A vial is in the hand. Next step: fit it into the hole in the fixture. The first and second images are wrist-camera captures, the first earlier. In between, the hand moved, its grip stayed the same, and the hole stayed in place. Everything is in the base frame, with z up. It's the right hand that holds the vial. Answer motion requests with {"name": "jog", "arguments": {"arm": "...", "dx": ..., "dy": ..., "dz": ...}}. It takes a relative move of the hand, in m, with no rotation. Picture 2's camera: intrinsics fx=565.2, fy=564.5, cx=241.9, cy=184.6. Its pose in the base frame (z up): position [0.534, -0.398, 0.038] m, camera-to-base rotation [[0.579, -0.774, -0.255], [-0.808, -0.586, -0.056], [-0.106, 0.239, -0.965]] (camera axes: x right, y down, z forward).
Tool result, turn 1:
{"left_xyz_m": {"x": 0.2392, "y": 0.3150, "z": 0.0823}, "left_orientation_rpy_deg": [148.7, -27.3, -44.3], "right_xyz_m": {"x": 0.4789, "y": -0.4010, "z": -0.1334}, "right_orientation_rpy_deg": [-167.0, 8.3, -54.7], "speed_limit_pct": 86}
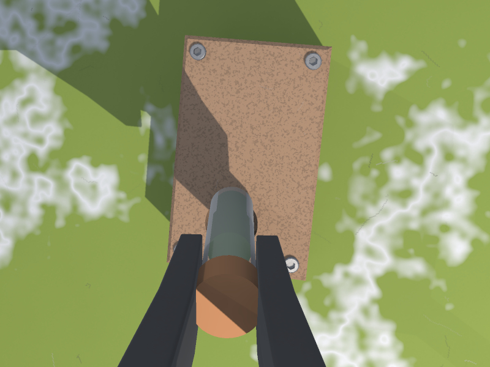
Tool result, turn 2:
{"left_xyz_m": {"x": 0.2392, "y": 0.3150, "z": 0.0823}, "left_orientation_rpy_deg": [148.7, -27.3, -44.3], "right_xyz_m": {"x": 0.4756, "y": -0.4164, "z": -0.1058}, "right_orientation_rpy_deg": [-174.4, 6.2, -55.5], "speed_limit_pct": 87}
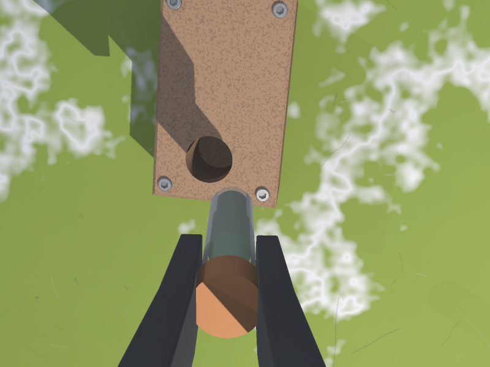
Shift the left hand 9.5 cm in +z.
{"name": "jog", "arguments": {"arm": "left", "dx": 0.0000, "dy": 0.0000, "dz": 0.0950}}
